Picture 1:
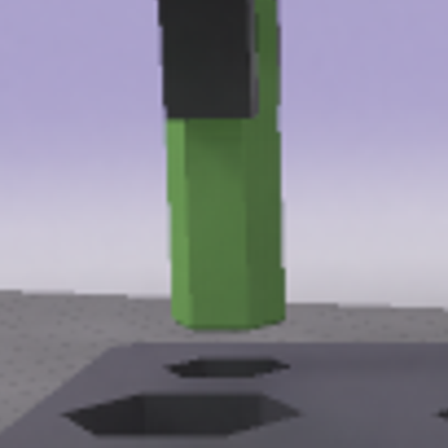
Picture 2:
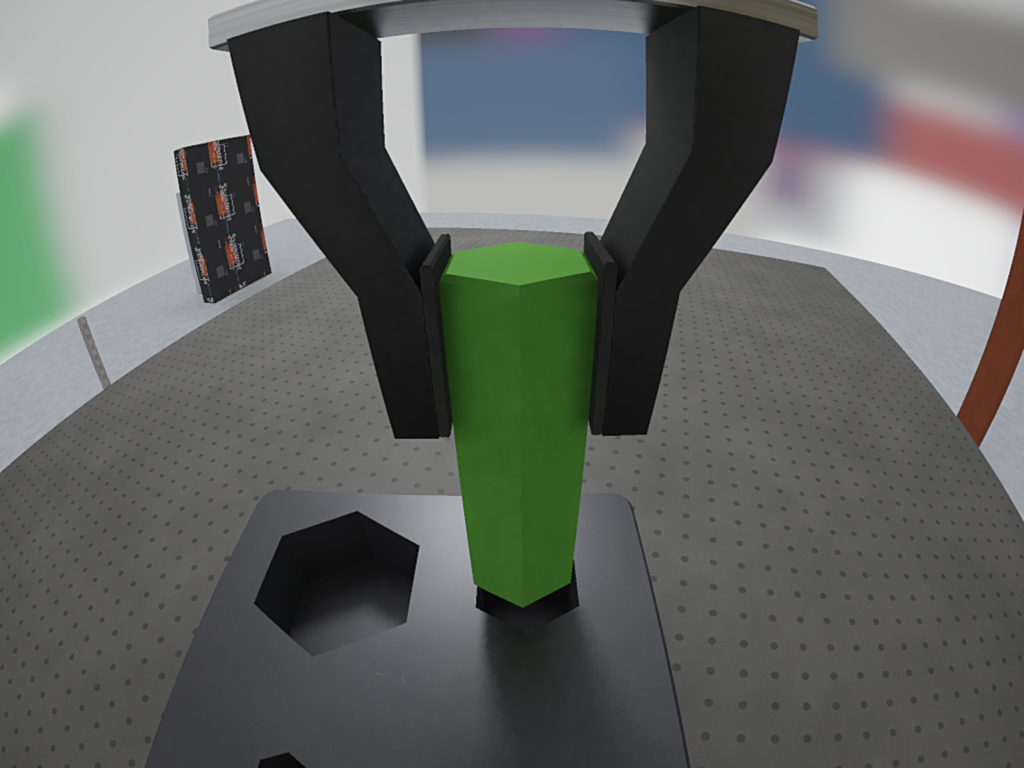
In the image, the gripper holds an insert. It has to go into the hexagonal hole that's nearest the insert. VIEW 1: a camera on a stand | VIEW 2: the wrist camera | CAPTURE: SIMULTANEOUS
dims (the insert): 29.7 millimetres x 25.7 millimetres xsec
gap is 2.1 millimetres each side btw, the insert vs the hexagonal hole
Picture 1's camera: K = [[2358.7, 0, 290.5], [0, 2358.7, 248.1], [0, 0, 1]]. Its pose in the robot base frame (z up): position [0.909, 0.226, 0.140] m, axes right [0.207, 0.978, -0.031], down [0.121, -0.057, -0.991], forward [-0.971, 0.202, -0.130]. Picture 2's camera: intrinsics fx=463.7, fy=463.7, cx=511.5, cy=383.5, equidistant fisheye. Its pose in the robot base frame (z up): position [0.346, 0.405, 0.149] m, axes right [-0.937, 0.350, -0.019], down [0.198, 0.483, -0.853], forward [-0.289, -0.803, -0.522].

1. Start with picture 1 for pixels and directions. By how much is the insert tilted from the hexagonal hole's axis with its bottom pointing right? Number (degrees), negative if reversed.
0
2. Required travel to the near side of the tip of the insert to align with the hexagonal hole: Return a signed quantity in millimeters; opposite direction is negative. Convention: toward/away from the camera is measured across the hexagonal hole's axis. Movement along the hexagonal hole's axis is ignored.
-1.7
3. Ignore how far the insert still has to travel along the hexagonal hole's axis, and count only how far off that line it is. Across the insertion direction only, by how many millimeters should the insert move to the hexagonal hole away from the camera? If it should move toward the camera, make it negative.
+1.7 mm
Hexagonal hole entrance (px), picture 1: (226, 367)
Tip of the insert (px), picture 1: (229, 323)
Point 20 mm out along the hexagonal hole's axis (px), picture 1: (224, 291)
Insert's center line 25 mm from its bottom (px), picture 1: (225, 227)
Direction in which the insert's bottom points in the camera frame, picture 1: [0.03, 0.99, 0.13]
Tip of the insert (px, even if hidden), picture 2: (521, 564)
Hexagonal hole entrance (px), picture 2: (526, 583)
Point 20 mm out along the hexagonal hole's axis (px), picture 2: (527, 542)
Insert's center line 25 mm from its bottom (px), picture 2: (521, 504)
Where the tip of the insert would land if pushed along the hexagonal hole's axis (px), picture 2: (521, 587)
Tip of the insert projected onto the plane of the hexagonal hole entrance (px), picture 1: (230, 368)
